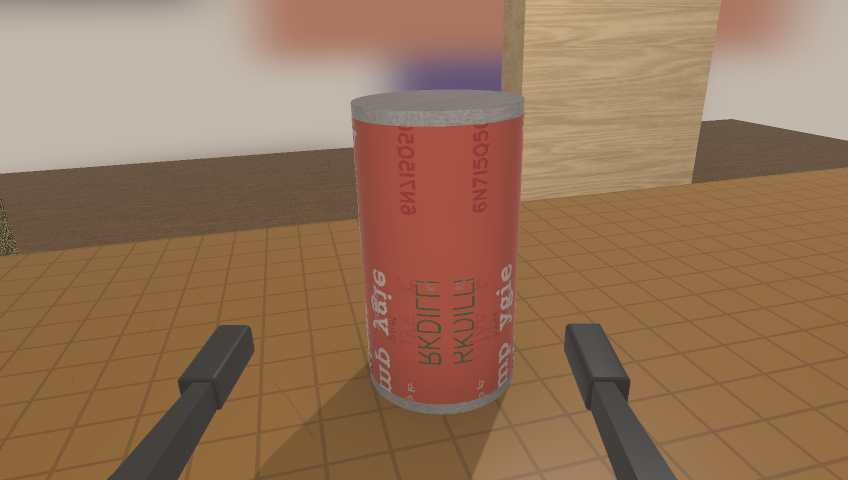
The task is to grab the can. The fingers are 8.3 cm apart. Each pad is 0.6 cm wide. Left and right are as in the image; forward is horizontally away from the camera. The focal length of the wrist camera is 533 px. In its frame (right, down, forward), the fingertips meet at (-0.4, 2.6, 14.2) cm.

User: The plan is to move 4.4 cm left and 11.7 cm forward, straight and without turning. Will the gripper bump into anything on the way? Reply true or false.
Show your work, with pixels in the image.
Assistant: Path of the gripper's tip: (407, 338) to (321, 206)
Height above the table: 7.0 cm to 7.0 cm
After 6.2 cm, a finger hits the can at (467, 245).
Answer: true
